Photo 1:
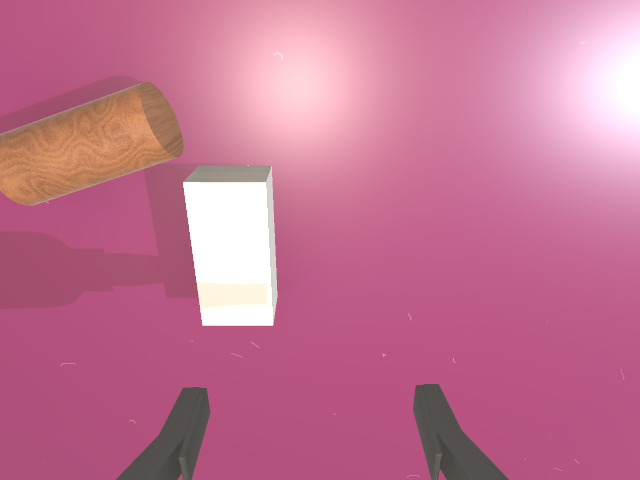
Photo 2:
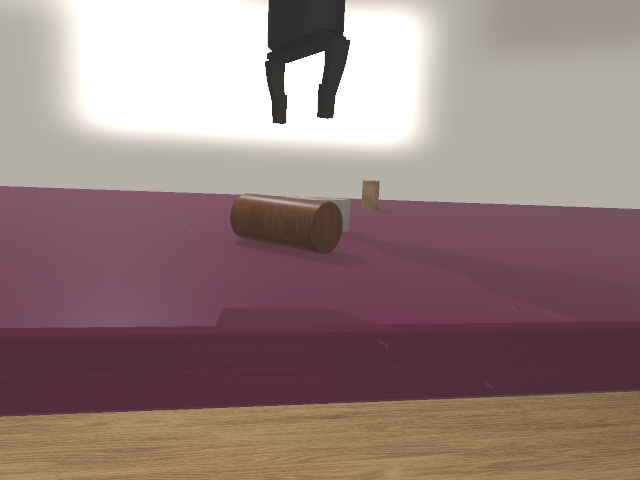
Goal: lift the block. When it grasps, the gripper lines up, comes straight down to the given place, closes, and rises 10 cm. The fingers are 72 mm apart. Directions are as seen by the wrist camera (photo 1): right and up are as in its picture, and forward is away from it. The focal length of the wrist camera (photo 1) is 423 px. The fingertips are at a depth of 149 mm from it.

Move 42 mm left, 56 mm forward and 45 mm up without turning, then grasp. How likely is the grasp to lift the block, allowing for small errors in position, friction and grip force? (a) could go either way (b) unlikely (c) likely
a

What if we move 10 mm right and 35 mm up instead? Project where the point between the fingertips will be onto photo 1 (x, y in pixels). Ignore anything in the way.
(339, 299)

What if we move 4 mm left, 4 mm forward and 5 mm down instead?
(302, 408)

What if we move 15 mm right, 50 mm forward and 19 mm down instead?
(344, 398)

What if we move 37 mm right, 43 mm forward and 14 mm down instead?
(394, 394)

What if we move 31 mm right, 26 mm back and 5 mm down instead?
(418, 448)

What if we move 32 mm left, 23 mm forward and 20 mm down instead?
(234, 426)
